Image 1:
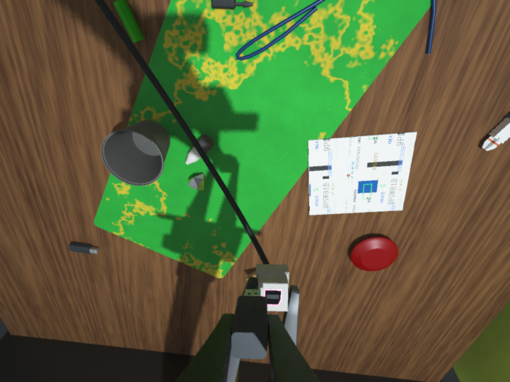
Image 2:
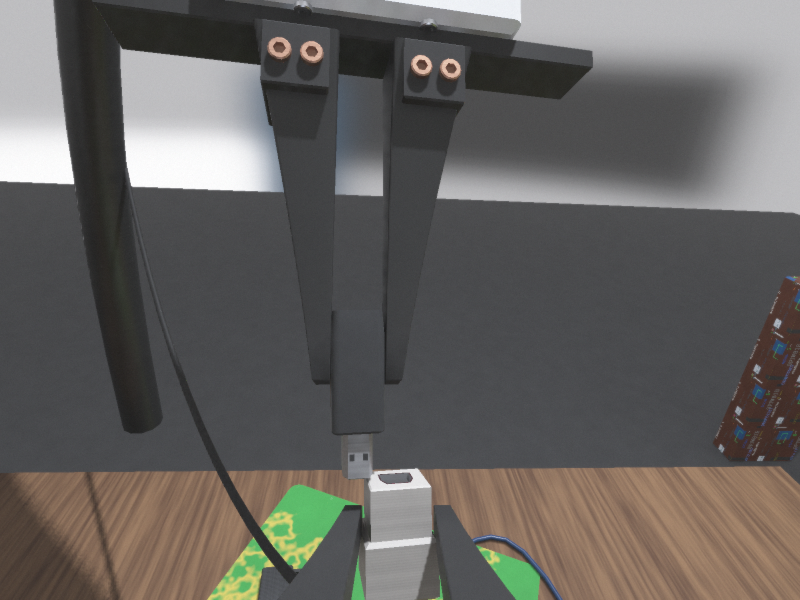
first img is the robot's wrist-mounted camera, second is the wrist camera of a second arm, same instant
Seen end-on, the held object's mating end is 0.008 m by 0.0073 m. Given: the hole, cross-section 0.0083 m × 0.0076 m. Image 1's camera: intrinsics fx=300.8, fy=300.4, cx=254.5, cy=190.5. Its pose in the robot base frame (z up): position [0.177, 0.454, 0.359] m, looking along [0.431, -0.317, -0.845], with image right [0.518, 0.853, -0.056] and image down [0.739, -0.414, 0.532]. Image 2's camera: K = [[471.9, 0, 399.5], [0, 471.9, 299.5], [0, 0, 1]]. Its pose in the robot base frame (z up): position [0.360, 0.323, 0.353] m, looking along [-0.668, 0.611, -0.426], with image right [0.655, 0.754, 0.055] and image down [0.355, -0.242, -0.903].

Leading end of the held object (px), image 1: [253, 296]
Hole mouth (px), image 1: [272, 297]
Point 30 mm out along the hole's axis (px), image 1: [275, 327]
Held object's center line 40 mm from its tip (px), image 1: [249, 339]
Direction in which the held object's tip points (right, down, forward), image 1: [0.03, -0.07, 1.00]
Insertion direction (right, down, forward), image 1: [0.03, -0.07, 1.00]
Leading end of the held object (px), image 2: [357, 475]
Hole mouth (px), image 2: [396, 478]
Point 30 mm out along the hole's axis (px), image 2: [395, 367]
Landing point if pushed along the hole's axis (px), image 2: [357, 479]
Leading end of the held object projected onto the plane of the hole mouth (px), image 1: [253, 295]
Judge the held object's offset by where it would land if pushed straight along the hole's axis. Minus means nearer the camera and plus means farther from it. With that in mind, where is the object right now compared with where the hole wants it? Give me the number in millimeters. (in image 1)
-1.2 mm
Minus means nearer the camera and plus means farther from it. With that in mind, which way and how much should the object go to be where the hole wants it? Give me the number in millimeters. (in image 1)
+1.2 mm
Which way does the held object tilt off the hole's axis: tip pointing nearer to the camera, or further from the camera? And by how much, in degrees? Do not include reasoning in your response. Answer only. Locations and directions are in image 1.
0 degrees
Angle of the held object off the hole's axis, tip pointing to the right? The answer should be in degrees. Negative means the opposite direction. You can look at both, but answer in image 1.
0
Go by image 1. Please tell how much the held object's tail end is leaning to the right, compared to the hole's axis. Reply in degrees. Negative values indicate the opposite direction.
0
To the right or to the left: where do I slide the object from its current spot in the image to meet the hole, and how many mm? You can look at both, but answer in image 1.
To the right, 10.4 mm
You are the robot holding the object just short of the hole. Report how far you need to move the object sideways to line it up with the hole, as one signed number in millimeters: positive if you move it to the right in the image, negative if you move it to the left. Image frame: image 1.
+10.4 mm
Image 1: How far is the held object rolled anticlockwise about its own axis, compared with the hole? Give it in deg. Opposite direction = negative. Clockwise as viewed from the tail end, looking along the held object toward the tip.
0
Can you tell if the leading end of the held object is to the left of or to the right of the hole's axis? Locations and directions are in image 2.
Left
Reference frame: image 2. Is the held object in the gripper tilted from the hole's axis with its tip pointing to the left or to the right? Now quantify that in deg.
0 degrees
